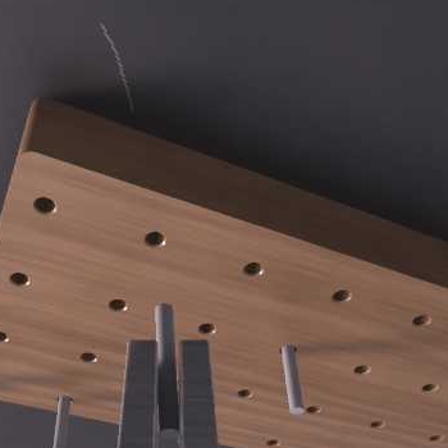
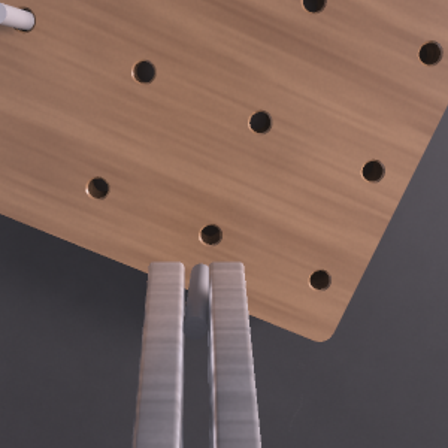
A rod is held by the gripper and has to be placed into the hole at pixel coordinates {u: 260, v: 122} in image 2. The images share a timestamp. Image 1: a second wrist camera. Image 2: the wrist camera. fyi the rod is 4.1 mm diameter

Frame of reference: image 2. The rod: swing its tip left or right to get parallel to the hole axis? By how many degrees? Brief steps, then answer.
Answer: Tip at (200, 273)
30 mm back along its center line: (195, 323)
If it were straight, that would be at (201, 323)
The difference has a component of 6.6 px left
At about 6.0 px/mm, that's 6.6 / 6.0 = 1.1 mm
Its rear end leans asin(1.1 / 30) = 2° that way, so its tip points right
Final answer: Left, 2°
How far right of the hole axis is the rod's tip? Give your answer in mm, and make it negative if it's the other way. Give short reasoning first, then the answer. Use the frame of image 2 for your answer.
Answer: Tip at (200, 273), hole at (260, 122)
Gap along the axis ≈ 25.0 mm
Pushed straight in, it lands at (200, 244)
Its miss has a component of 58.7 px left
Scale that way ≈ 4.23 px/mm
Offset = 58.7 / 4.23 = 13.9 mm
Final answer: -13.9
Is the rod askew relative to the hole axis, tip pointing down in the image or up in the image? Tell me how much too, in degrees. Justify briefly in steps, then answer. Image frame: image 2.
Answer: Tip at (200, 273)
30 mm back along its center line: (195, 323)
If it were straight, that would be at (201, 323)
The difference has a component of 0.0 px up in the image
At about 5.66 px/mm, that's 0.0 / 5.66 = 0.0 mm
Its rear end leans asin(0.0 / 30) = 0° that way
Final answer: 0°
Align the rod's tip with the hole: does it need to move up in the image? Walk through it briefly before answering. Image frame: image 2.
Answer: Tip at (200, 273), hole at (260, 122)
Gap along the axis ≈ 25.0 mm
Pushed straight in, it lands at (200, 244)
Its miss has a component of 121.4 px down in the image
Scale that way ≈ 4.2 px/mm
Offset = 121.4 / 4.2 = 28.9 mm
Final answer: Yes
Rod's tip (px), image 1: (164, 309)
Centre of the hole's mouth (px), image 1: (117, 305)
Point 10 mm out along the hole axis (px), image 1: (116, 332)
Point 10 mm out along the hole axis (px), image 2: (264, 126)
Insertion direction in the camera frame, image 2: [0.00, -0.24, 0.97]
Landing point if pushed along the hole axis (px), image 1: (164, 233)
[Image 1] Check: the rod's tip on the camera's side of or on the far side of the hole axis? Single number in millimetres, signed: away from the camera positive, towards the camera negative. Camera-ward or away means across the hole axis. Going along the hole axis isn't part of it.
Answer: -29.8
